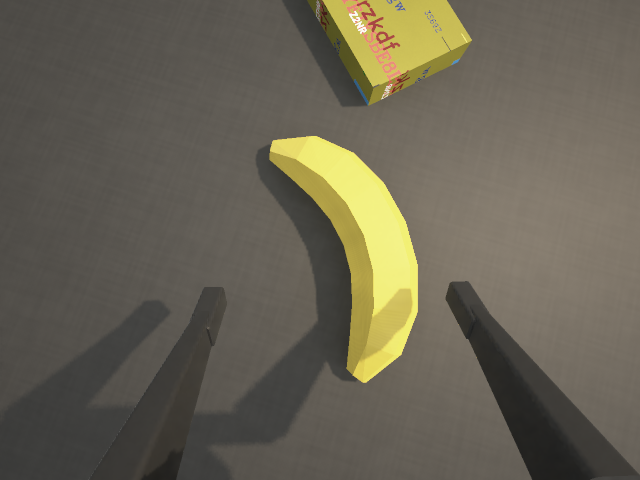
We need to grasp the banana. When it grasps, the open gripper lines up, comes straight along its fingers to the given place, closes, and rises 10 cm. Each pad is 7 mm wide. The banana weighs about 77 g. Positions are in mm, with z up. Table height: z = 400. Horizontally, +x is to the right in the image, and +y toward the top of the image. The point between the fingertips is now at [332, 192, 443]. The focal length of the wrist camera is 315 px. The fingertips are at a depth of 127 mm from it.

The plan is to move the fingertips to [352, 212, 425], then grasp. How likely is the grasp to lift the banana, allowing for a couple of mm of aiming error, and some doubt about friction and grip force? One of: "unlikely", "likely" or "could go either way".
could go either way

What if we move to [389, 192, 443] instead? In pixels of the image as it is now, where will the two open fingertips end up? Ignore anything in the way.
[366, 295] and [582, 290]

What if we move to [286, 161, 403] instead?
[155, 353] and [328, 348]

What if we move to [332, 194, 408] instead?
[245, 288] and [418, 284]

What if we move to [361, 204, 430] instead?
[300, 266] and [495, 262]

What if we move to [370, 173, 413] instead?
[318, 332] and [498, 327]
